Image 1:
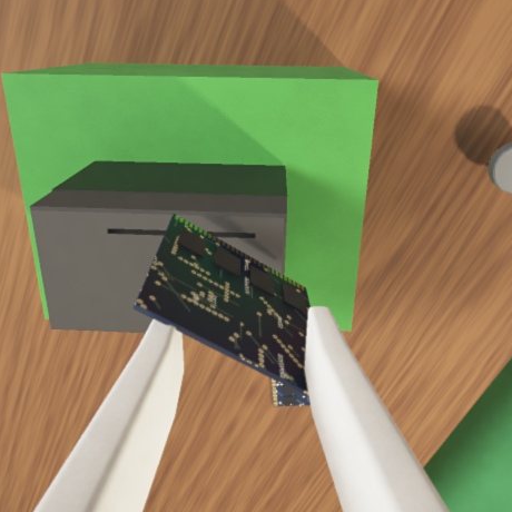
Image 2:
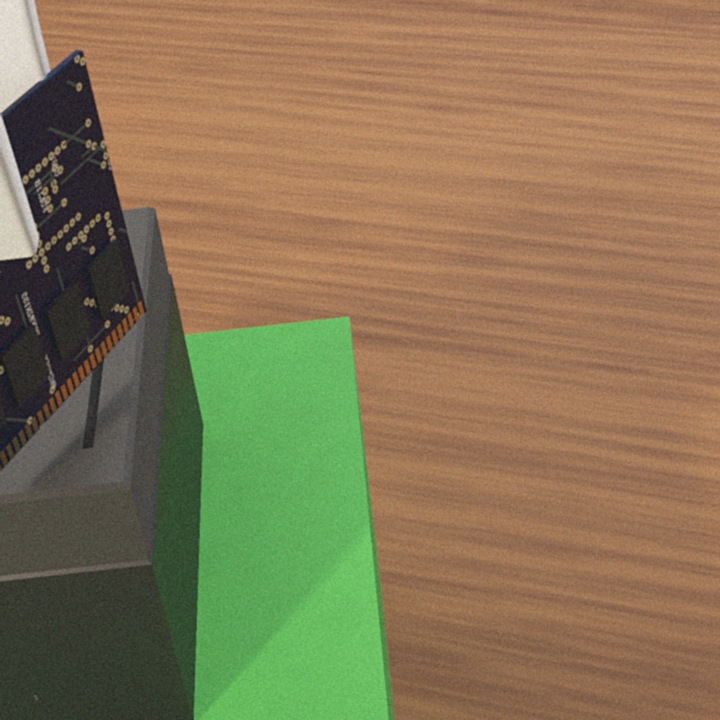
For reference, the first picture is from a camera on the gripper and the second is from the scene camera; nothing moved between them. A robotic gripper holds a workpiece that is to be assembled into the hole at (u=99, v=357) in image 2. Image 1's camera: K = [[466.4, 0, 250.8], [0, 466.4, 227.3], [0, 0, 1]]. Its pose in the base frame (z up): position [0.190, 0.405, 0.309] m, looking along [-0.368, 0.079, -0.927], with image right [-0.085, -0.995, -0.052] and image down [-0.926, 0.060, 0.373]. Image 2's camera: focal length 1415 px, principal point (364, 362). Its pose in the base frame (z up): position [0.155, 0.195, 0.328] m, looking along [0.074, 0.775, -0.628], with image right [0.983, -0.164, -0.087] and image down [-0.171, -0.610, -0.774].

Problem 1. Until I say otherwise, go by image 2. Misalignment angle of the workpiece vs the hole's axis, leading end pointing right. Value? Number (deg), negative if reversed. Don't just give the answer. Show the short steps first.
Leading end at (63, 399)
30 mm back along its center line: (27, 286)
If it were straight, that would be at (28, 280)
The difference has a component of 2.3 px left
At about 5.38 px/mm, that's 2.3 / 5.38 = 0.4 mm
Its back end leans asin(0.4 / 30) = 1° that way, so its leading end points right
Final answer: 1
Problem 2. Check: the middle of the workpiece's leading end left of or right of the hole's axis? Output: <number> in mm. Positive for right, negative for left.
-9.6
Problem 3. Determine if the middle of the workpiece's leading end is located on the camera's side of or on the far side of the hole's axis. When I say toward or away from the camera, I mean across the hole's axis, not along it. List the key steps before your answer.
Image 2: leading end at (63, 399), hole at (99, 357)
Image 1: leading end at (241, 253), hole at (180, 233)
Let g be the gap along the axis, d the offset away from image 2's camera, and s the offset to the right in image 2
s ≈ -9.6 mm
In image 2 it looks -6.5 mm out along the axis: 0.8 g + 0.6 d + 0.01 s = -6.5
In image 1 it looks 24.0 mm across the axis (right is positive): -0.75 d - 0.66 s = 24.0
Solving: g = 9.7 mm, d = -23.6 mm
Final answer: Camera's side
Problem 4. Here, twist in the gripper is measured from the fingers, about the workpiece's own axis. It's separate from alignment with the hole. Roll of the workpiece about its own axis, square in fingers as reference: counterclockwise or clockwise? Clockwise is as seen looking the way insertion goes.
Clockwise
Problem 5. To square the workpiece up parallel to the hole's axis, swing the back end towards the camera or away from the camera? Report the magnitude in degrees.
Away, 3°
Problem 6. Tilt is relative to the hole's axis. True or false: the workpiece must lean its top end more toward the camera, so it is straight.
False
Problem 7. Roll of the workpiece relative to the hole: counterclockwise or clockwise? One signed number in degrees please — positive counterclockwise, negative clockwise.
-31
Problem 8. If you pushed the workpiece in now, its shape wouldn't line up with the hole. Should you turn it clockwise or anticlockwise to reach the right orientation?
Turn it anticlockwise.
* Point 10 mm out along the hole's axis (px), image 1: (175, 243)
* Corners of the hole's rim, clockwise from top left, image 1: (107, 228), (254, 233), (254, 238), (108, 233)
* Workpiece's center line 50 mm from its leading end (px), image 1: (239, 327)
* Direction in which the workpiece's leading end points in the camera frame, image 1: [-0.01, -0.37, 0.93]
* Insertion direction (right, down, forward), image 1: [0.05, -0.37, 0.93]
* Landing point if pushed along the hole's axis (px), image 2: (73, 434)
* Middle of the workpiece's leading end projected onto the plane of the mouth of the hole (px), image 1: (242, 243)
